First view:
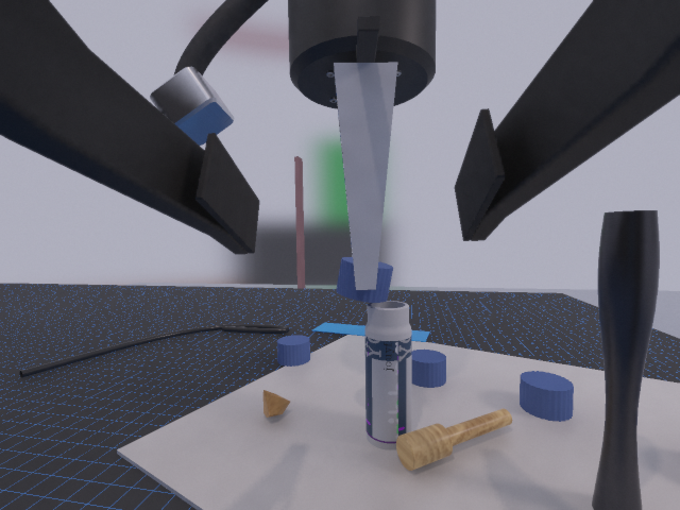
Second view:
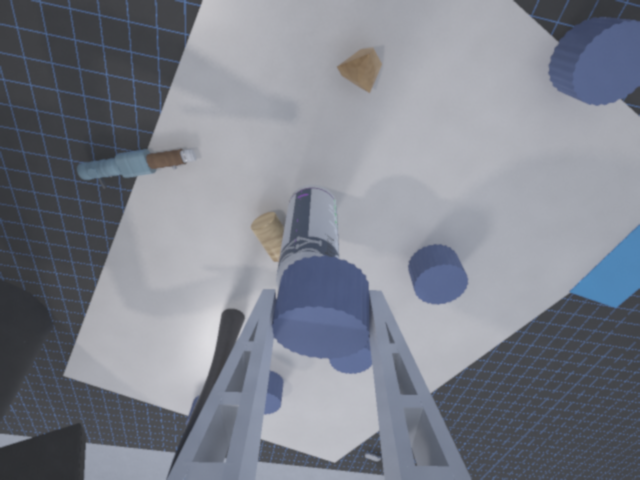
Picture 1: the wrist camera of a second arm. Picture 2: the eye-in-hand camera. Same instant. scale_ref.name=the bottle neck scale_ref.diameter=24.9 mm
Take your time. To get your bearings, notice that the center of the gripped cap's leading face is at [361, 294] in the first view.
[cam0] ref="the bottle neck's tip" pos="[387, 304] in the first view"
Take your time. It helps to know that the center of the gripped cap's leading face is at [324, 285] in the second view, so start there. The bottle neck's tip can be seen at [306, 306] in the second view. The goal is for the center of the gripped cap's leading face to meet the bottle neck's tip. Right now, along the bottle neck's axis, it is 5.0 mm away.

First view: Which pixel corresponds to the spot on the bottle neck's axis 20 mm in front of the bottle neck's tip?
[387, 271]
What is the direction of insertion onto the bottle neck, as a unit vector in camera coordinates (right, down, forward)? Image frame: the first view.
[0.01, 1.00, 0.06]
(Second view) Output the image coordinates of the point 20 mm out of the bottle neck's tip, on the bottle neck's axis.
[304, 346]
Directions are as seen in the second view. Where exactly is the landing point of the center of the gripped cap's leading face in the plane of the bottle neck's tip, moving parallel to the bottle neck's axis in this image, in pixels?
[324, 276]
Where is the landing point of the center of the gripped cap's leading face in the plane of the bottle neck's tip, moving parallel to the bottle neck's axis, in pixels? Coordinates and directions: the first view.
[361, 302]
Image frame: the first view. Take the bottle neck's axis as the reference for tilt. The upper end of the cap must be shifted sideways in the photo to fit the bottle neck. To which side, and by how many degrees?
Left, 11°
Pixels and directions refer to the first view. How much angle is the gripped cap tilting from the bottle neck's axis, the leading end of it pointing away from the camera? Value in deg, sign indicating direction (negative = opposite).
3
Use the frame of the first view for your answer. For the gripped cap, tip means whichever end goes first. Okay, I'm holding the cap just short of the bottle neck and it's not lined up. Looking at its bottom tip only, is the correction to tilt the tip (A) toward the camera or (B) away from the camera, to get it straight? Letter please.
A
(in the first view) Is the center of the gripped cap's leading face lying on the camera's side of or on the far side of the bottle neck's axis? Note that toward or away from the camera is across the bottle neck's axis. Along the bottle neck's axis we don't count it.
far side
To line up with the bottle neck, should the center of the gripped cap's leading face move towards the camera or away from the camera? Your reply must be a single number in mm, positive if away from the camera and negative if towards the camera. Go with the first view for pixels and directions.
-5.8
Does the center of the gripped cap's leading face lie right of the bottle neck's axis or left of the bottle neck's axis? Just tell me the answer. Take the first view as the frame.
left
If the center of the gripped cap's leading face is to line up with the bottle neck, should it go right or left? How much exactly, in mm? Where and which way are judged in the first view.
16.0 mm right
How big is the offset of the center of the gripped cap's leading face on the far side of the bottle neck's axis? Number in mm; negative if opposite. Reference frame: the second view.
-15.7
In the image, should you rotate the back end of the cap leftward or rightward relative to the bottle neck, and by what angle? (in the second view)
Rightward, 4°
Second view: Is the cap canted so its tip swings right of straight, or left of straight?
Right
